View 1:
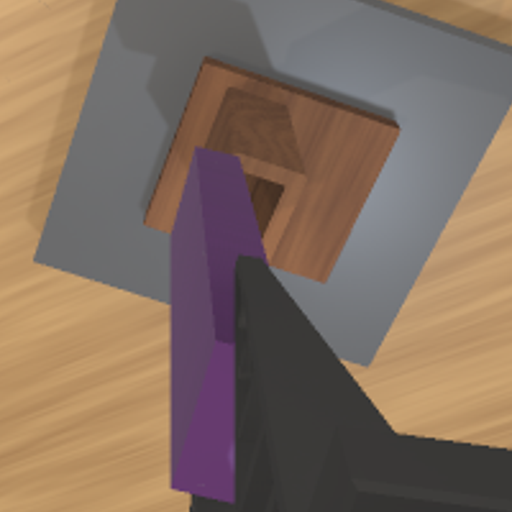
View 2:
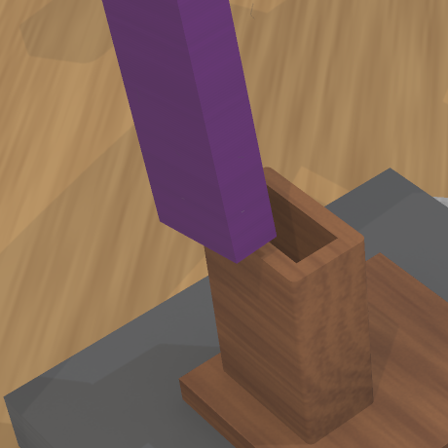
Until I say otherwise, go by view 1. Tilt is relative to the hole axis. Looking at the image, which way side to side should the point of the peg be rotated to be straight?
Right

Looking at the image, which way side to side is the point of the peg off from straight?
Left

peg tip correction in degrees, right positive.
3

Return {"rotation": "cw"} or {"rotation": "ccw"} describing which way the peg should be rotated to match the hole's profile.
{"rotation": "cw"}

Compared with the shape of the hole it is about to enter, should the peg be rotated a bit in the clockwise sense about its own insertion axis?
Yes

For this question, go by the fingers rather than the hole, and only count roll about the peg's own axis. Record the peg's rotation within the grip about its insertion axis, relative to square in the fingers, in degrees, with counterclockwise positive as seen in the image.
-4°

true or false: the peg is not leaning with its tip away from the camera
false

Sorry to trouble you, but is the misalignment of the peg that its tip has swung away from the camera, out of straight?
Yes

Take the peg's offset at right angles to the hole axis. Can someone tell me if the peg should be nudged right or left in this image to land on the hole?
It should be nudged right.

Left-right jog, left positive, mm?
-11.9 mm

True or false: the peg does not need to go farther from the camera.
False

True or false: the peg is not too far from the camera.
True
